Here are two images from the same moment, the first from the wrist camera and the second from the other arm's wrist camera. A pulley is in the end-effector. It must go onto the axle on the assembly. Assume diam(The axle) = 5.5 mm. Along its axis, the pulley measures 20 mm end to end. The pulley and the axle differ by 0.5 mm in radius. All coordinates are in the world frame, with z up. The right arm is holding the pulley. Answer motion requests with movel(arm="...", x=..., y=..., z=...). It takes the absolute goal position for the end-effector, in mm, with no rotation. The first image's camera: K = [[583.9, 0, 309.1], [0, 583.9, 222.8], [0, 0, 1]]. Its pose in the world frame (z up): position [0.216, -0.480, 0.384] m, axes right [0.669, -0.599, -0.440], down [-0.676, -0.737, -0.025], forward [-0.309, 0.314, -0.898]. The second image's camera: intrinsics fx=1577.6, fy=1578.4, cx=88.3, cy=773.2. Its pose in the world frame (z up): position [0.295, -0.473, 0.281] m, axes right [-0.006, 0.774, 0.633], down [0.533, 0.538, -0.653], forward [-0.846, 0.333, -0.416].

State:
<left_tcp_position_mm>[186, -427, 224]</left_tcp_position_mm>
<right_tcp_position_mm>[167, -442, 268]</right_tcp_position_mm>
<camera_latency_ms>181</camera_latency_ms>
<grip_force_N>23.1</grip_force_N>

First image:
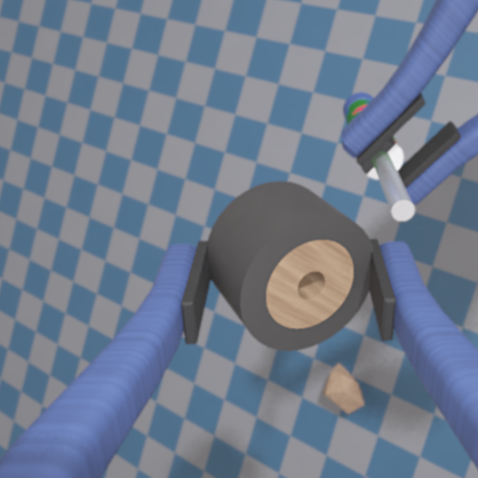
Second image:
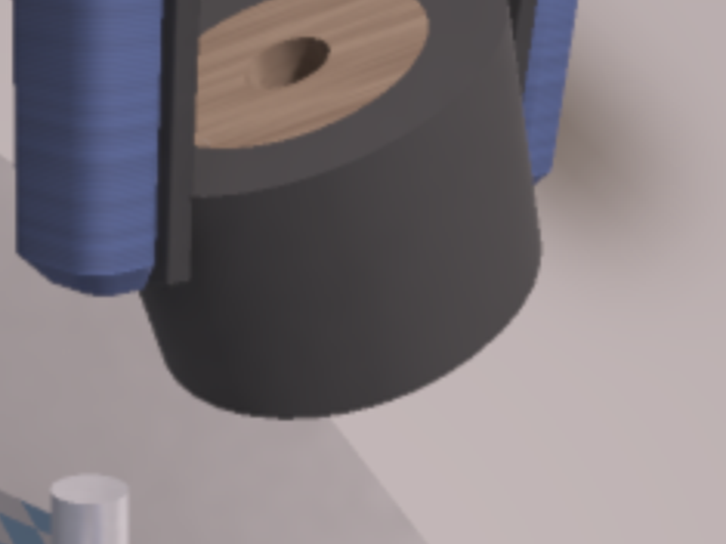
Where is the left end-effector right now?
[186, -427, 224]
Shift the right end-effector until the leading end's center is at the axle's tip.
movel(arm="right", x=192, y=-454, z=250)
